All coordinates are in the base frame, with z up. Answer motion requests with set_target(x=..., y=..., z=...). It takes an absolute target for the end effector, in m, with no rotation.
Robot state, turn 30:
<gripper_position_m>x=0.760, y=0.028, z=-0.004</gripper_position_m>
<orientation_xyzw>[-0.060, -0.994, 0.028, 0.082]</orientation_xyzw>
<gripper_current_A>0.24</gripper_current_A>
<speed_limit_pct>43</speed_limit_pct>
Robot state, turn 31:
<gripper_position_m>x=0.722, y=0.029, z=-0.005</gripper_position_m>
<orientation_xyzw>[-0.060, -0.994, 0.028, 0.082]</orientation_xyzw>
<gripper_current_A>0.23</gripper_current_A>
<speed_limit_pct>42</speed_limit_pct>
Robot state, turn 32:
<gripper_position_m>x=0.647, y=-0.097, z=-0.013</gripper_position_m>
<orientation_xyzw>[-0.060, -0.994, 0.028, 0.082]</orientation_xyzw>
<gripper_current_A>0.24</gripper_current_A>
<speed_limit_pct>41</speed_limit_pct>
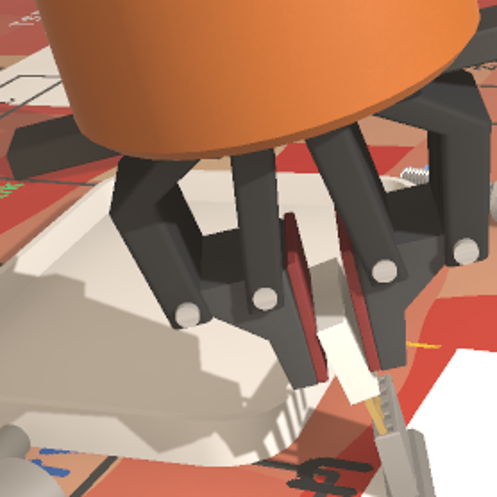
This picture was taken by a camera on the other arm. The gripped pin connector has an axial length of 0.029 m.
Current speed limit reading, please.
41%
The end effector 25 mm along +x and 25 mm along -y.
set_target(x=0.672, y=-0.122, z=-0.013)
